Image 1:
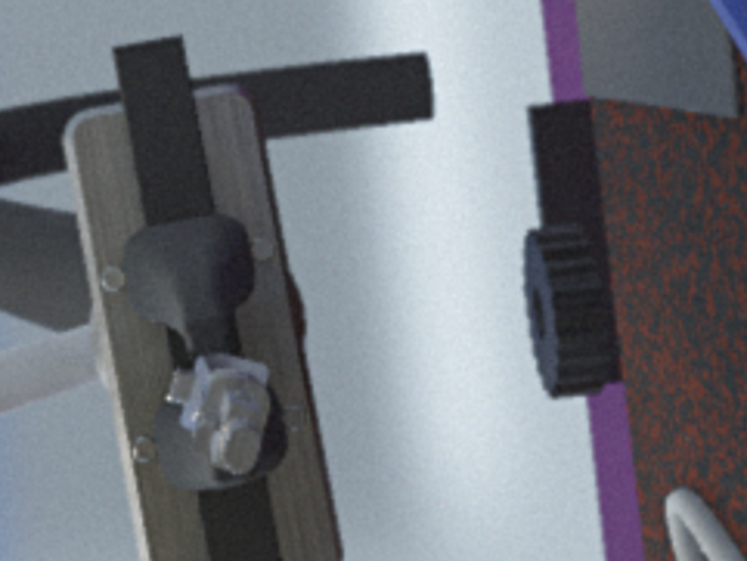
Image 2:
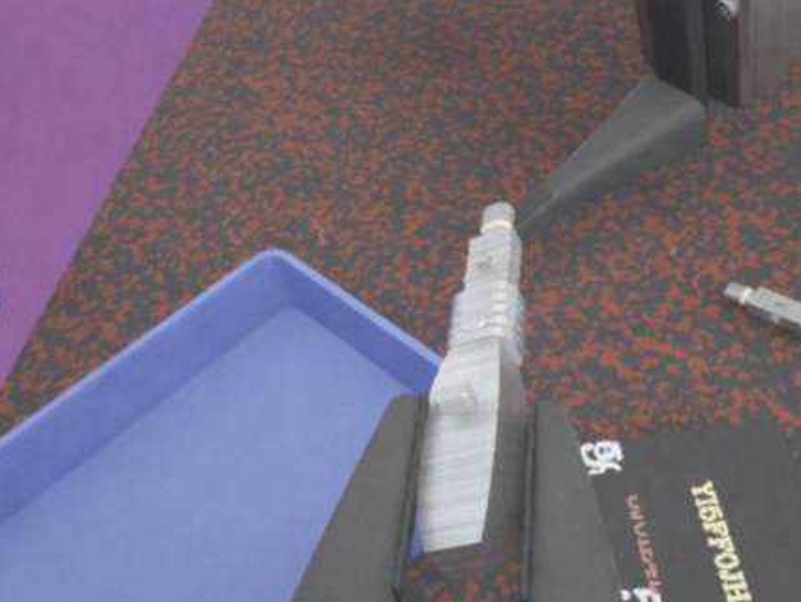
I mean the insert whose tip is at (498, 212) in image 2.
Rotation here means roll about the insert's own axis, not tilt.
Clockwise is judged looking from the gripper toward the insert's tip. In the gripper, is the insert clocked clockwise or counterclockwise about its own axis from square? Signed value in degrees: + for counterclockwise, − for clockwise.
26
